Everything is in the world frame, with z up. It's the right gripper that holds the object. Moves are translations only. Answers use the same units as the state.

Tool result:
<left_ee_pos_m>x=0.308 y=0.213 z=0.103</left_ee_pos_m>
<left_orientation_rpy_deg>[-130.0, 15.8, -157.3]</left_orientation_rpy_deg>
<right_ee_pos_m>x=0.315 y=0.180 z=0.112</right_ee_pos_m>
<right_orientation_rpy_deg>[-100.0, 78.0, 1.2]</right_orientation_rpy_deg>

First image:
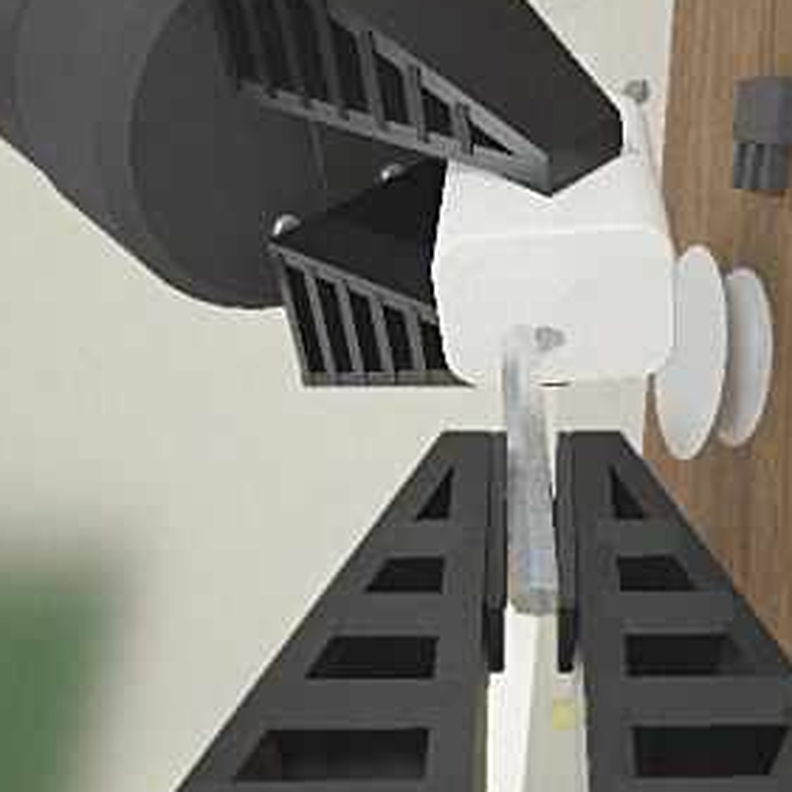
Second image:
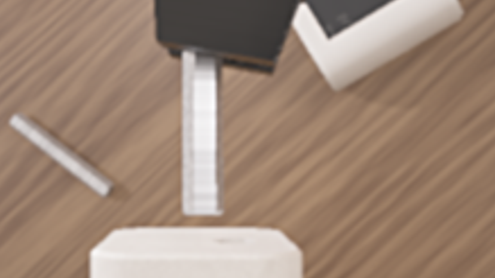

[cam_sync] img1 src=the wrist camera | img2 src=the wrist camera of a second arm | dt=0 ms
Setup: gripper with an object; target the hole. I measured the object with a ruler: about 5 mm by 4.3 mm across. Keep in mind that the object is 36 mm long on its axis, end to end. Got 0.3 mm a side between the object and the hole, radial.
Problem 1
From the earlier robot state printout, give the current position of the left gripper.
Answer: x=0.308 y=0.213 z=0.103
